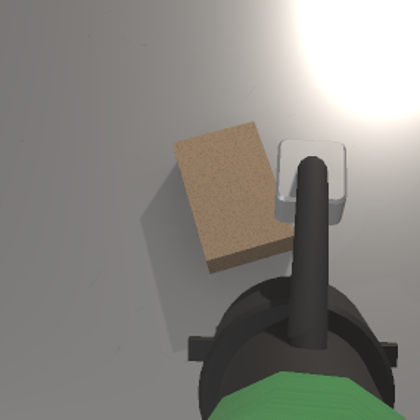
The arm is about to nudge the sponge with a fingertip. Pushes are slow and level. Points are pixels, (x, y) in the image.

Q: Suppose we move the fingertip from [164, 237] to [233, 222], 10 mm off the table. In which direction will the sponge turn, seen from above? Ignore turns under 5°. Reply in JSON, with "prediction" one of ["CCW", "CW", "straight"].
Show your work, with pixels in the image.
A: In the image, it goes mostly right.
The center of mass is at [232, 195].
The push's line passes below the center of mass.
Pushing right, below the center of mass, turns it counterclockwise.
Answer: {"prediction": "CCW"}
